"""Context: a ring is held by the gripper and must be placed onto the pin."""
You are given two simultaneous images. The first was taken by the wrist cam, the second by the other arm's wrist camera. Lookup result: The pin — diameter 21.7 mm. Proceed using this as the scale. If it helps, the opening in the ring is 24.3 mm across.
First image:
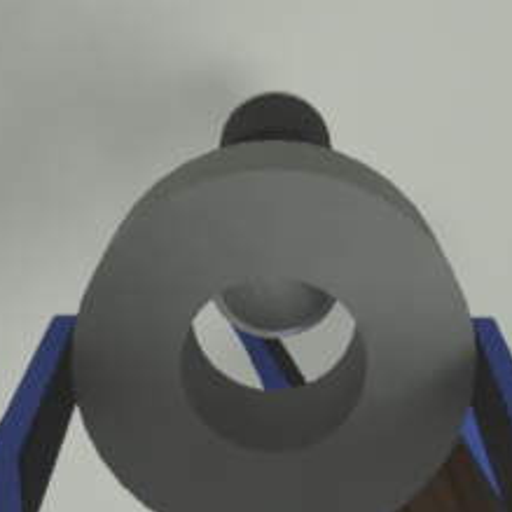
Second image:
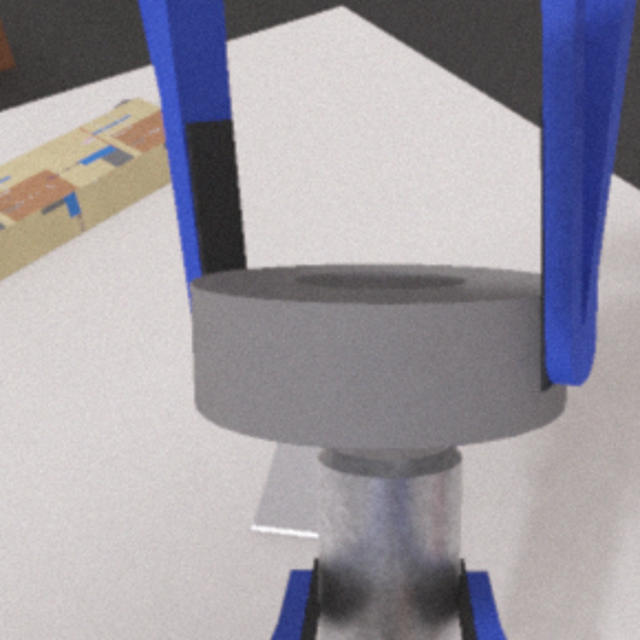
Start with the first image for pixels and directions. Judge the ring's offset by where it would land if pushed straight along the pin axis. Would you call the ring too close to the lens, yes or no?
No

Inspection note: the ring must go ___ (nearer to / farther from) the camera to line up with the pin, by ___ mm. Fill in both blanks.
Nearer to, 2.8 mm
